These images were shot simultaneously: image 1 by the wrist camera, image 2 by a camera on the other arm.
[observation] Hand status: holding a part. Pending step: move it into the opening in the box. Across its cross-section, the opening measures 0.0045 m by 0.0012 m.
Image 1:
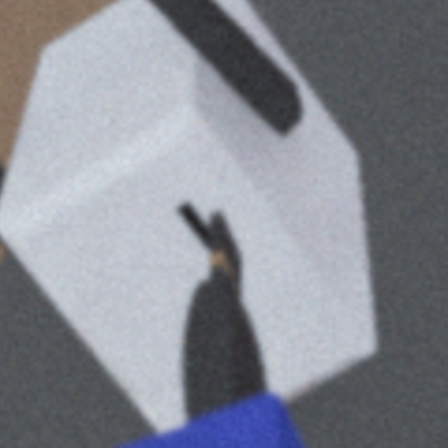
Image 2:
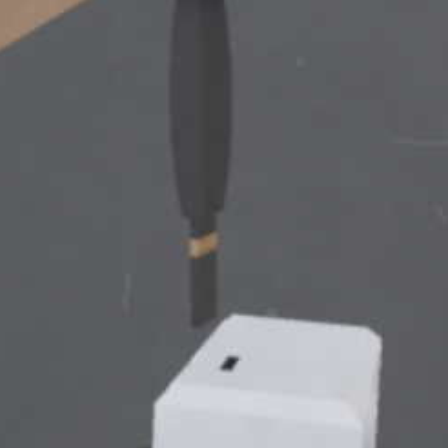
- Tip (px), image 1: [225, 232]
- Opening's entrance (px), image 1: [197, 225]
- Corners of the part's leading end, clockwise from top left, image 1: [209, 212], [221, 208], [241, 252], [230, 256]
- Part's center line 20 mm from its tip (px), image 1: [227, 361]
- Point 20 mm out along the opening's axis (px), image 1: [187, 360]
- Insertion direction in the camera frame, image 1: [0.01, -0.33, 0.94]
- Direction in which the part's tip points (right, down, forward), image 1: [-0.01, -0.28, 0.96]
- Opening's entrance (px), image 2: [229, 363]
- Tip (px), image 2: [204, 321]
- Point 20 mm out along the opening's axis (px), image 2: [238, 175]
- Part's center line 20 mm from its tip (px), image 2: [202, 134]
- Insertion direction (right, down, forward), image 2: [-0.05, 1.00, 0.06]
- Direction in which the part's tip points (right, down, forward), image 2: [0.01, 1.00, 0.08]
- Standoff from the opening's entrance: 4.2 mm
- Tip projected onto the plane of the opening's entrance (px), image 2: [202, 360]
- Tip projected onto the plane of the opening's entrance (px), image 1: [226, 207]
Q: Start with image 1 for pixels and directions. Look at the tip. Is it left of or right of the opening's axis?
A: Right
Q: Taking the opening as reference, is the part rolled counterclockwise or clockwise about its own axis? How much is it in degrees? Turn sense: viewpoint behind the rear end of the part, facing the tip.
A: 12 deg clockwise
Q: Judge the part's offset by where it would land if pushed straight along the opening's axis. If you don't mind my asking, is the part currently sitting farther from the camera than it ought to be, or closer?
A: closer
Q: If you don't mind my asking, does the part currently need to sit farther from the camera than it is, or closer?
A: farther
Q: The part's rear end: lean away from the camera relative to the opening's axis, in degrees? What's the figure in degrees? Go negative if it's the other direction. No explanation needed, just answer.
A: -3
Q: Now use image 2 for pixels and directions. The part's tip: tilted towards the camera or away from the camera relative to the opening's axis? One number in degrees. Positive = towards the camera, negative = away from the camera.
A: -1
